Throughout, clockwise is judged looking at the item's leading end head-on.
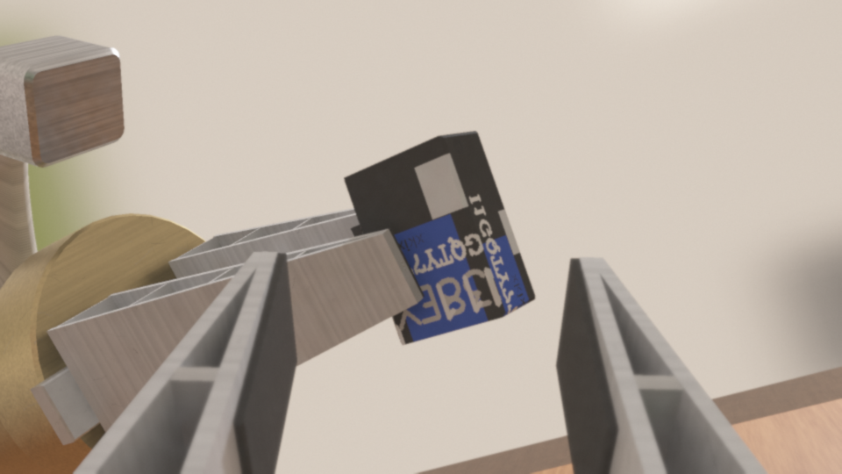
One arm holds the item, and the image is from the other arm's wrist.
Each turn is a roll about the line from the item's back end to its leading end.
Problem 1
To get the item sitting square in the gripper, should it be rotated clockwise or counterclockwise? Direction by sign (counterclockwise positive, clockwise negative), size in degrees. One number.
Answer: 12
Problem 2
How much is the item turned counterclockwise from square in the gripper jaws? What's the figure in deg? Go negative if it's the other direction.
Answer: -12
